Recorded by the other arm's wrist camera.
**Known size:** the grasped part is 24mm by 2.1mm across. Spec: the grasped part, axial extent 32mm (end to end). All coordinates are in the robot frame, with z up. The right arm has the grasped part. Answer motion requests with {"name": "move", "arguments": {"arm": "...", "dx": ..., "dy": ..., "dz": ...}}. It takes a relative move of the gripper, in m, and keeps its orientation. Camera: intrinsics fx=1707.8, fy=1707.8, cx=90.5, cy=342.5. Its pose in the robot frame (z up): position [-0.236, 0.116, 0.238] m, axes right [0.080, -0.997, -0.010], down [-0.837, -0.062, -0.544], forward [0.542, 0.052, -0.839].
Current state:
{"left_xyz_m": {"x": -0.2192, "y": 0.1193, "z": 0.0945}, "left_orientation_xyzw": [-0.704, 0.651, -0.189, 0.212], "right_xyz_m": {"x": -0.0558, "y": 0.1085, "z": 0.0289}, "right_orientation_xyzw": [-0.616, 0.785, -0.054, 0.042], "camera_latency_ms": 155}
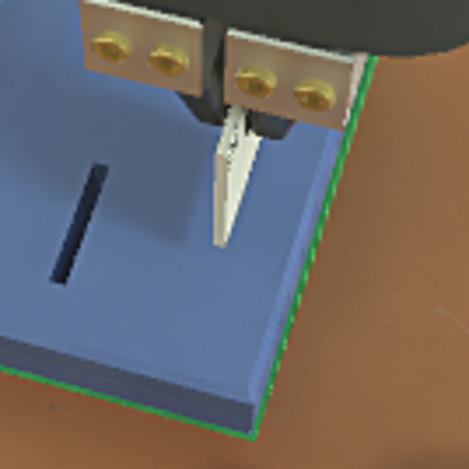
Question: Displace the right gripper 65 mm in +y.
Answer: {"name": "move", "arguments": {"arm": "right", "dx": 0.0000, "dy": 0.0650, "dz": 0.0000}}
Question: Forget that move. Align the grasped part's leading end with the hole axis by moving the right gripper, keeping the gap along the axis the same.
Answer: {"name": "move", "arguments": {"arm": "right", "dx": -0.0044, "dy": 0.0273, "dz": -0.0015}}
